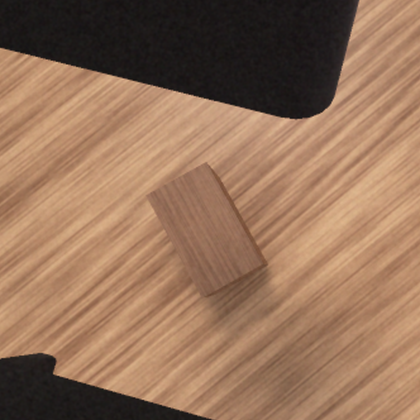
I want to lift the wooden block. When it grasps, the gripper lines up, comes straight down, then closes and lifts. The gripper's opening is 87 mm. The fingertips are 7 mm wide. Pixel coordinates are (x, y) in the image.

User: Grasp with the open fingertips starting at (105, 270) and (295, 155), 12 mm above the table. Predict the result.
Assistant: It's held firmly, and lifts cleanly.
